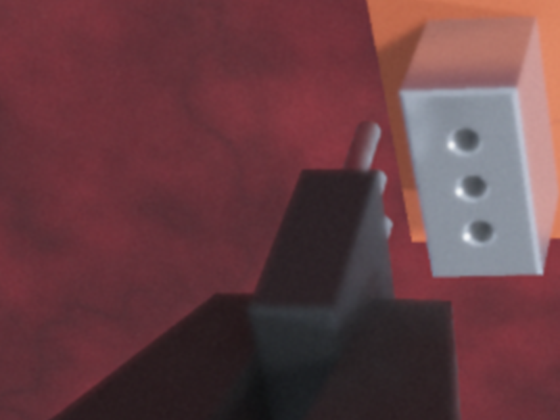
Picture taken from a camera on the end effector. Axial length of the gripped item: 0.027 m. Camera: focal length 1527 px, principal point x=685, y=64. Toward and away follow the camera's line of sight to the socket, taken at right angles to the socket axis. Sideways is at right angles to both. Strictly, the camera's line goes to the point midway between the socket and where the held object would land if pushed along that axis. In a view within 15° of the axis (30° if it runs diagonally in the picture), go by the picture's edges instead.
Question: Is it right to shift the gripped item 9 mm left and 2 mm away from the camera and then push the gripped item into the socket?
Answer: No. That move goes the wrong way. Tilt the gripped item's tail end 2° left, pivoting on its tip. Turn it 4° counterclockwise, as seen from its tail end. Shift the gripped item 9 mm right and 2 mm away from the camera. Then slide it straight in.
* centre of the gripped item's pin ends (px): x=374, y=178
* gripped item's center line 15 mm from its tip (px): x=338, y=290
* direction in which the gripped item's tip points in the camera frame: [0.02, -0.53, 0.85]
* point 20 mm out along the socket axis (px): x=431, y=329
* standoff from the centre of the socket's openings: 5 mm
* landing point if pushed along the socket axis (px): x=387, y=145
